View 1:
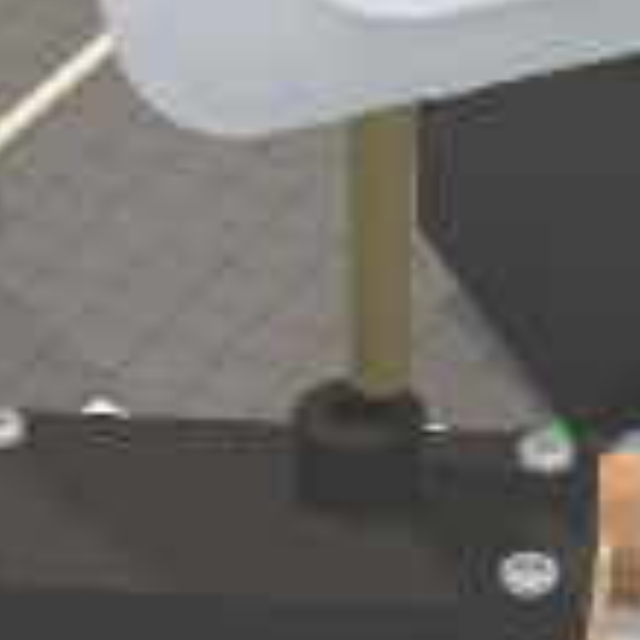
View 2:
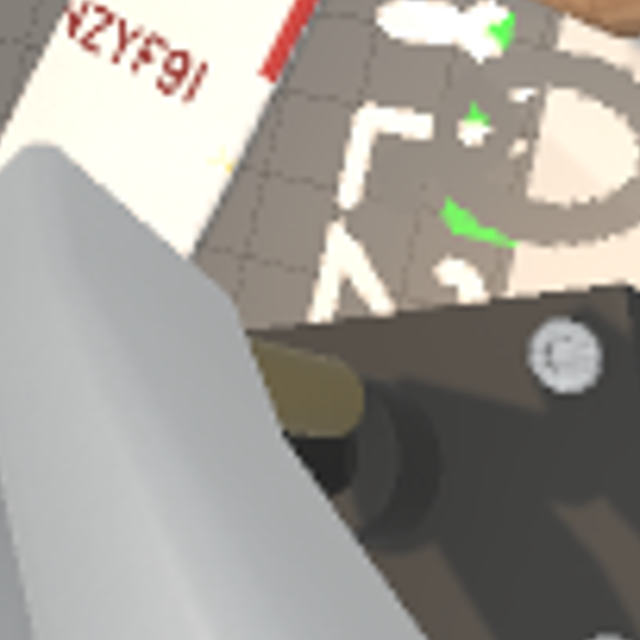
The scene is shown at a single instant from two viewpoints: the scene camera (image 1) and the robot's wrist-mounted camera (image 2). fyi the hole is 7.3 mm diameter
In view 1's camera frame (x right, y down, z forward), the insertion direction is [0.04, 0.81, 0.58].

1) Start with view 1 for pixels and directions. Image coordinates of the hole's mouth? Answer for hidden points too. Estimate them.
(358,408)
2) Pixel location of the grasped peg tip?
(380,387)
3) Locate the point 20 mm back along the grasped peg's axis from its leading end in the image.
(379,220)
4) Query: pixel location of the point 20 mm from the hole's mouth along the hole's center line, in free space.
(357,241)
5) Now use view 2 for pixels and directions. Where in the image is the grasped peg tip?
(333,399)
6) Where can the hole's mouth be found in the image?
(318,453)
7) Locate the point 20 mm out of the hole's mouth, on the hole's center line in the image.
(200,436)
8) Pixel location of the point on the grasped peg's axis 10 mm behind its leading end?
(278,388)
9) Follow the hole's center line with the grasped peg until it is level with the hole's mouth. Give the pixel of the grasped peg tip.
(334,399)
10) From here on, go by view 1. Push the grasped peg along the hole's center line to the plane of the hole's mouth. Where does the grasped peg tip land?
(380,389)
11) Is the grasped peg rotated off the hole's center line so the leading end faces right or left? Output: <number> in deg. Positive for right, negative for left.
0
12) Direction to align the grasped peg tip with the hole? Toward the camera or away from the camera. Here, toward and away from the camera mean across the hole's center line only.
Toward
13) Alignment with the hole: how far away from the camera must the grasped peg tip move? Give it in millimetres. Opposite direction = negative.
-4.0
